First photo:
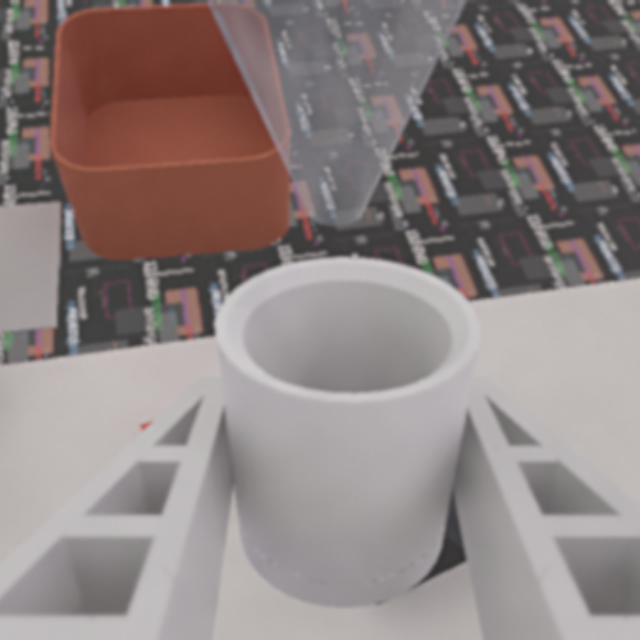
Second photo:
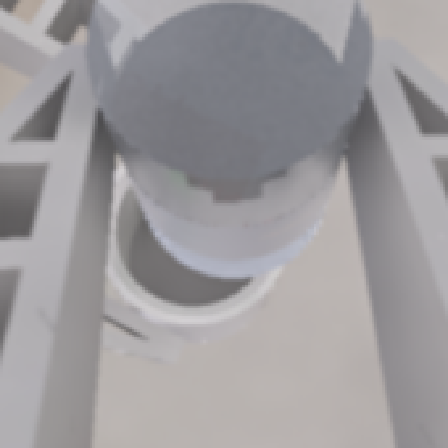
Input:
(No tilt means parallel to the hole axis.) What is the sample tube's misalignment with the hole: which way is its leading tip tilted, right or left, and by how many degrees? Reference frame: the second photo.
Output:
Right, 2.1 degrees
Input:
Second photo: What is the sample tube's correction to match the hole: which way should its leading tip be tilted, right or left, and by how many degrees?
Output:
Left, 2.1 degrees
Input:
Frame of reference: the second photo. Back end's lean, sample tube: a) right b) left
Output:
b
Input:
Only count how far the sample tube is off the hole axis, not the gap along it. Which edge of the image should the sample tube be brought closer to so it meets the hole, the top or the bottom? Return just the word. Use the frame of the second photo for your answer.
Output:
top
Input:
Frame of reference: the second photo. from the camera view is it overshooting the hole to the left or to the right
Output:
to the right
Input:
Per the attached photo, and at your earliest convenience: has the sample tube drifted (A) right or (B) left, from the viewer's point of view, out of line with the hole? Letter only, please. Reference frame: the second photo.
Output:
A
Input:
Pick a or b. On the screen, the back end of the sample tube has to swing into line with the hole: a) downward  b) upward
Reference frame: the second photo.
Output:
a
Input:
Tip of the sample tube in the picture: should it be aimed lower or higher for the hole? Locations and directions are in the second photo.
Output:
higher
